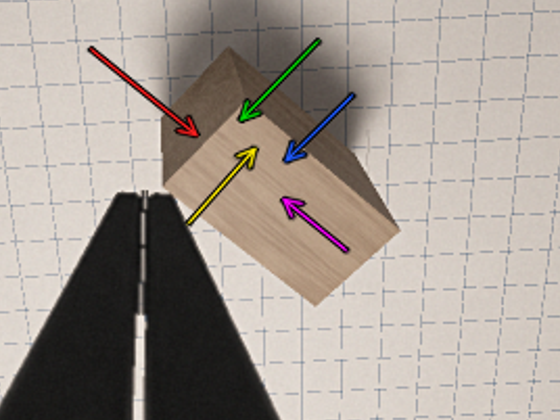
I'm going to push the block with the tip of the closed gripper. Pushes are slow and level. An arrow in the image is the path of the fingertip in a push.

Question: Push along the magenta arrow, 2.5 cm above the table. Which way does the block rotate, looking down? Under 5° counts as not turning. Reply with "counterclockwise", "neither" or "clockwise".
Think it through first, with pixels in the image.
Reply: The push goes from [346, 250] to [284, 199].
In the image, it goes mostly left.
The center of mass is at [269, 168]. Projected to the push's height, it's at [266, 160].
The push's line passes below the center of mass.
Pushing left, below the center of mass, turns it clockwise.
Answer: clockwise
